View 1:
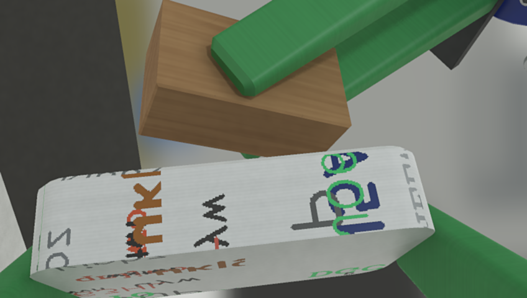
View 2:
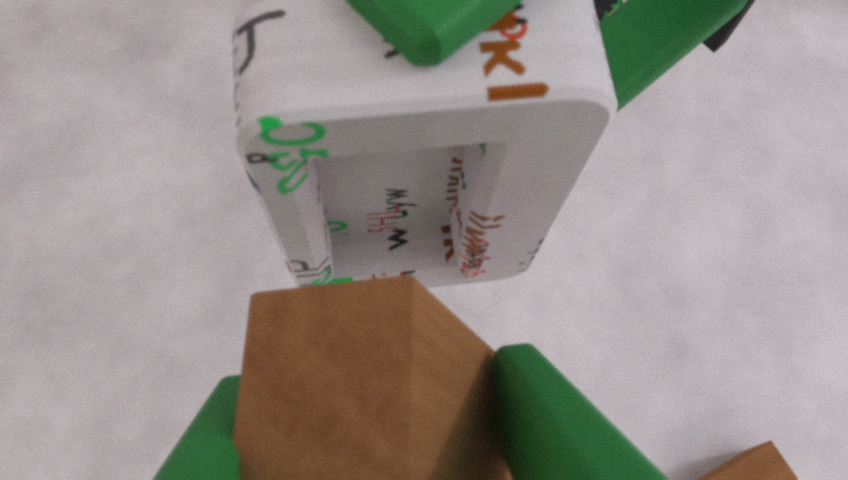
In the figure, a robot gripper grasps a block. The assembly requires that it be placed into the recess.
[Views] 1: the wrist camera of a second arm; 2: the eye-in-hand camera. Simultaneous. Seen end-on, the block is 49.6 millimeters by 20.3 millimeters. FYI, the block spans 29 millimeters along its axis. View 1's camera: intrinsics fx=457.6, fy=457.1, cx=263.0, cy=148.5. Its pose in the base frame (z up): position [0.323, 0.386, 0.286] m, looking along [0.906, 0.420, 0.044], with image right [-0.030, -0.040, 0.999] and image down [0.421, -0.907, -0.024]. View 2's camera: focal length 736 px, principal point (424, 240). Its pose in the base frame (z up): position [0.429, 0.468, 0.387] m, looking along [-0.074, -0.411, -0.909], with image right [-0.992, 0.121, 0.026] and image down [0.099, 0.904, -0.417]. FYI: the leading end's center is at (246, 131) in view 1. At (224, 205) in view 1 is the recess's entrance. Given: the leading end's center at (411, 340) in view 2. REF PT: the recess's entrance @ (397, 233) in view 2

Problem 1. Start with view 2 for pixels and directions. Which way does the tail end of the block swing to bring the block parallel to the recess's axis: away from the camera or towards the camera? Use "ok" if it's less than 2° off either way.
away
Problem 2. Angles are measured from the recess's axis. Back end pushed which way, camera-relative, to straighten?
Away from the camera.
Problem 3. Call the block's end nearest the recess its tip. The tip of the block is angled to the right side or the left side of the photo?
It is angled to the right side.
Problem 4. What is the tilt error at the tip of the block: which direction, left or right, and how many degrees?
Right, 8°
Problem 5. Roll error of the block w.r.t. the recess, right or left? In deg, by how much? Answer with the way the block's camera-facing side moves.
left, 23°
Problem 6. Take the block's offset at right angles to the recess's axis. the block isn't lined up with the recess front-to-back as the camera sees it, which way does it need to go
back, away from the camera
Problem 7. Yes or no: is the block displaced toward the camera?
Yes
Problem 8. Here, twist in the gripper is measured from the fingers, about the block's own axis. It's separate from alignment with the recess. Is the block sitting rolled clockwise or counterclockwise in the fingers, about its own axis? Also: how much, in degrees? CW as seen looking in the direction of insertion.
counterclockwise, 23°
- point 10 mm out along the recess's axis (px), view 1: (220, 166)
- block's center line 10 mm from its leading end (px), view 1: (244, 100)
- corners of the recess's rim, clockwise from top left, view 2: (302, 166), (491, 149), (457, 276), (334, 288)
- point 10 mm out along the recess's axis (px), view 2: (403, 294)
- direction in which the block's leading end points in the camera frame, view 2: [0.02, -0.92, 0.40]
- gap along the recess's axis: 19 mm
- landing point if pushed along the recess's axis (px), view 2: (397, 216)
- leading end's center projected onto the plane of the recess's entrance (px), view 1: (254, 202)
